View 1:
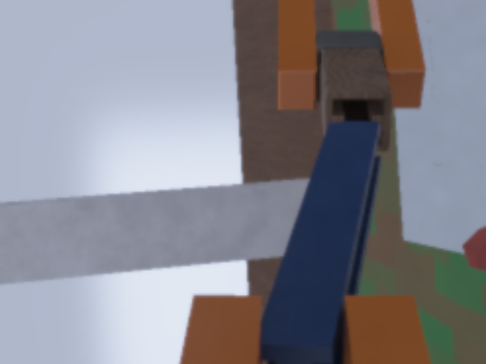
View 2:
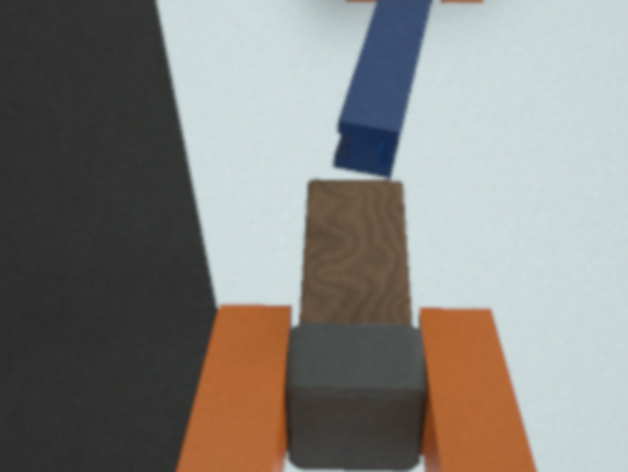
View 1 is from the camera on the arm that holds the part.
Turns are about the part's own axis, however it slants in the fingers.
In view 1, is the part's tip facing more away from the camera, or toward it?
away
